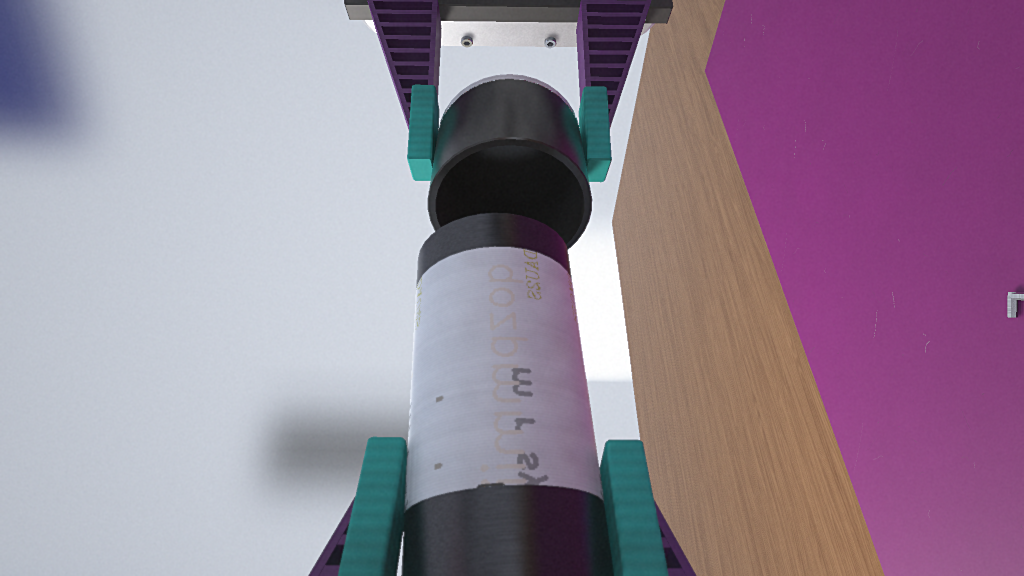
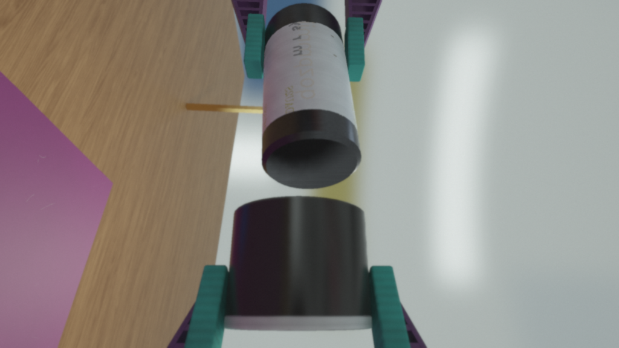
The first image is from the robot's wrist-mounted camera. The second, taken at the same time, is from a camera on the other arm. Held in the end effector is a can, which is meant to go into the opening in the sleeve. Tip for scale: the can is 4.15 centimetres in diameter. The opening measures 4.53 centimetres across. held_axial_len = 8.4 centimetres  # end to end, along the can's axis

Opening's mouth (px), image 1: (510,211)
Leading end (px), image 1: (493,258)
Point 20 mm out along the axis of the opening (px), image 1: (510,255)
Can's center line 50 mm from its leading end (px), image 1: (501,432)
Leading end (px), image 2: (311,166)
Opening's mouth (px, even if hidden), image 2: (299,216)
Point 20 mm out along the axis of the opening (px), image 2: (300,168)
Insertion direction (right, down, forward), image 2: [0.00, 0.92, -0.38]
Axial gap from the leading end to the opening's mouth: 21.2 mm
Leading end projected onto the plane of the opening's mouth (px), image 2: (311,216)
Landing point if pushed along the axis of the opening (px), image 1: (494,211)
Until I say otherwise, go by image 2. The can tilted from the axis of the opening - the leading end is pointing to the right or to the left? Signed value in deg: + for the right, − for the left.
3
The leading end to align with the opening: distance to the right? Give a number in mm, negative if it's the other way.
-4.7
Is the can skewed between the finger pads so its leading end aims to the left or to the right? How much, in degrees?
Right, 3°
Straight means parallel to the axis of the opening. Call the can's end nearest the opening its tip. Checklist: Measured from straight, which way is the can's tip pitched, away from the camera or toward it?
The tip is pitched 10° toward the camera.
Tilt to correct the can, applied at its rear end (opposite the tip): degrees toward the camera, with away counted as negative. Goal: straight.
10°
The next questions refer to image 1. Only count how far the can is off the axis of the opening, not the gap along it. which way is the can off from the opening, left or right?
left
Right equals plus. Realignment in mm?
4.7 mm
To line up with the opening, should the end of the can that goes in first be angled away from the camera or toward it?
away
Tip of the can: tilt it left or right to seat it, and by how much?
Right by 3°
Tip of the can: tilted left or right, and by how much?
Left by 3°
